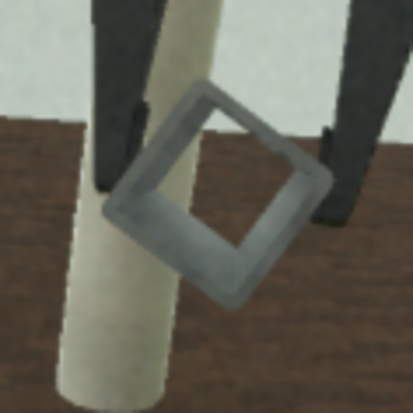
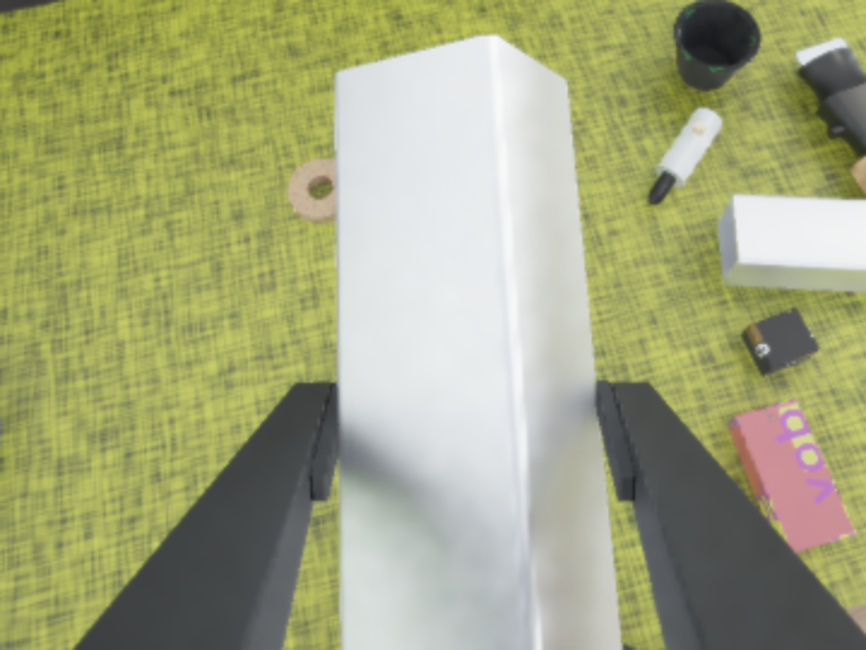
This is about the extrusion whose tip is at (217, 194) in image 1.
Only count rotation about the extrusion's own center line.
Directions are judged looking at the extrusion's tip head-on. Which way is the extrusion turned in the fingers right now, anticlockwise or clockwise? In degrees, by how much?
clockwise, 29°
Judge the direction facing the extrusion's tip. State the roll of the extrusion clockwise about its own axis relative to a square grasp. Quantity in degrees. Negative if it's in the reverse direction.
29
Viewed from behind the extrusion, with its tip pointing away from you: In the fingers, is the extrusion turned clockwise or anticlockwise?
anticlockwise
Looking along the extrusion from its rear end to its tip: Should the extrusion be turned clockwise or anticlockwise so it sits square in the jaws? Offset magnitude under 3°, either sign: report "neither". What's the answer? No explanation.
clockwise
